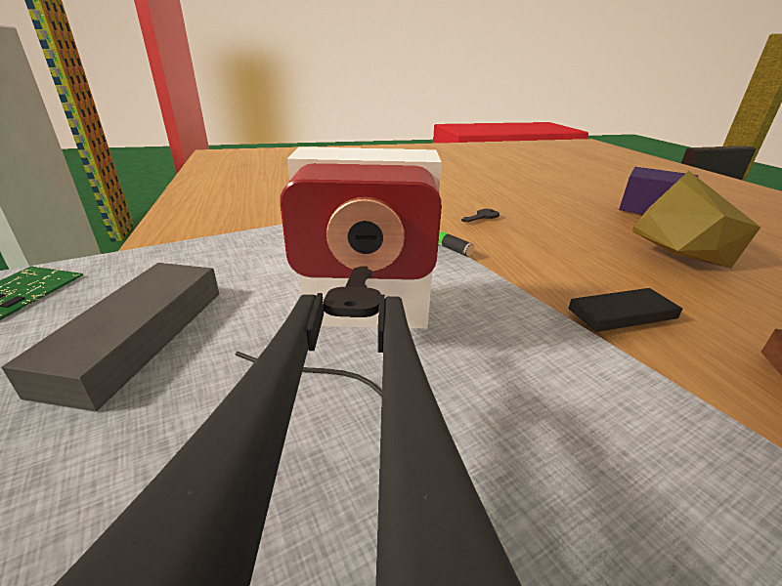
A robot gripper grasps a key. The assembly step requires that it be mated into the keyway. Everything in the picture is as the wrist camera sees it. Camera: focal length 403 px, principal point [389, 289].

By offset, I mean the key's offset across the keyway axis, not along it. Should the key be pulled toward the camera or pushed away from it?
pulled

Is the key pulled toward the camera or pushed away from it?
pushed

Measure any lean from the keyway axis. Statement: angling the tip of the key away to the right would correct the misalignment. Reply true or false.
false

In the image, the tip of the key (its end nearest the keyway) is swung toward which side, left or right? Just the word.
right

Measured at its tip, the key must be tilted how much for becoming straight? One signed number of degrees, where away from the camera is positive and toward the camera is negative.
-8.0°
